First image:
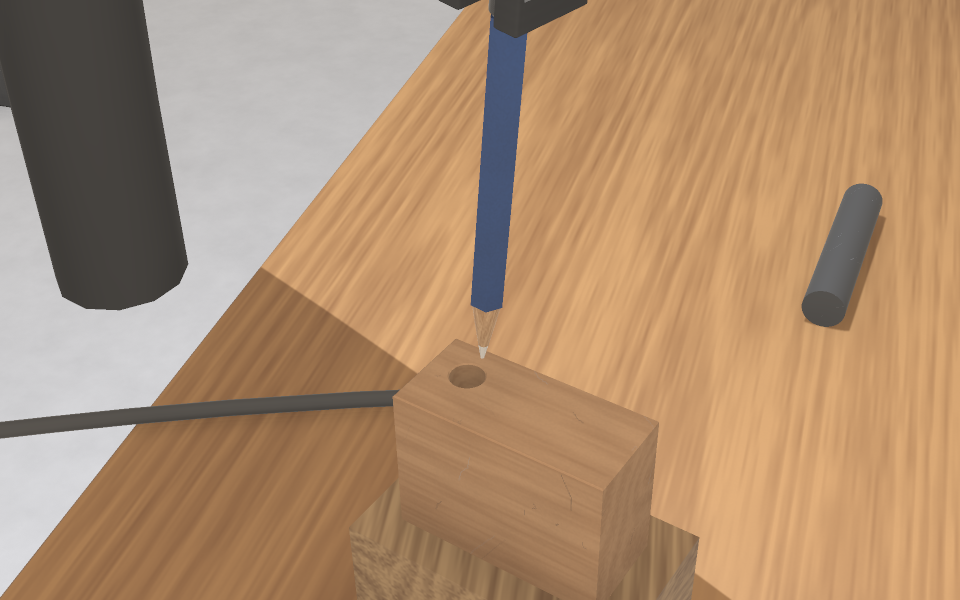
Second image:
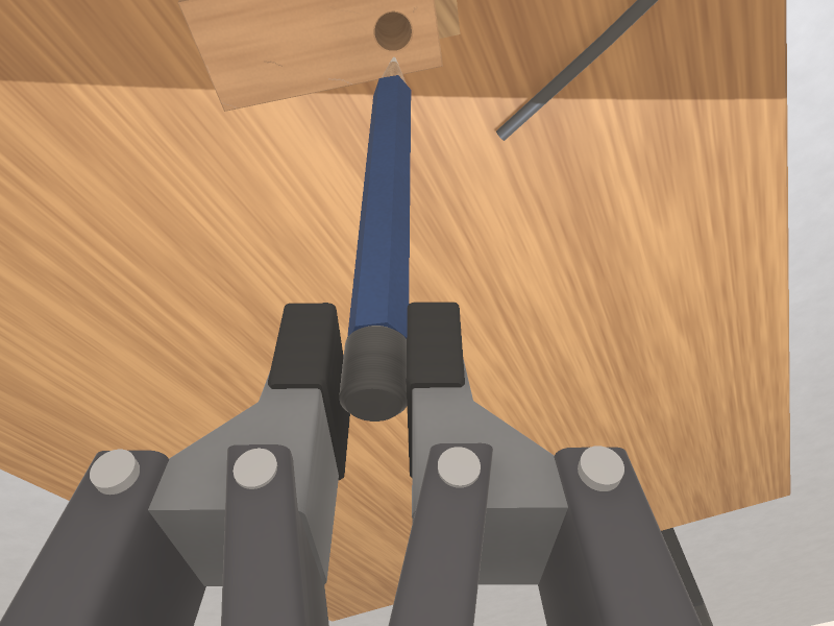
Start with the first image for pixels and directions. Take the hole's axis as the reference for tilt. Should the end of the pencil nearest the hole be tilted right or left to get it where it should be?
right
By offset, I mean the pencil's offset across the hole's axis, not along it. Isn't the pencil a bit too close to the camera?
No
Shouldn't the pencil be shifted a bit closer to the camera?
Yes
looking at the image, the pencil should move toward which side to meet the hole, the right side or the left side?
the left side
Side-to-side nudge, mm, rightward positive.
-4.4 mm
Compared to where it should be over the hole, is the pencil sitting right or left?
right
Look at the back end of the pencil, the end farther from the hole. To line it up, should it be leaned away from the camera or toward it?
Away
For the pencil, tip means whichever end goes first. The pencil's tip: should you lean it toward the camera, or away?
toward
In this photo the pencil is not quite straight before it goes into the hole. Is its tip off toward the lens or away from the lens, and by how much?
Away from the lens, 4°
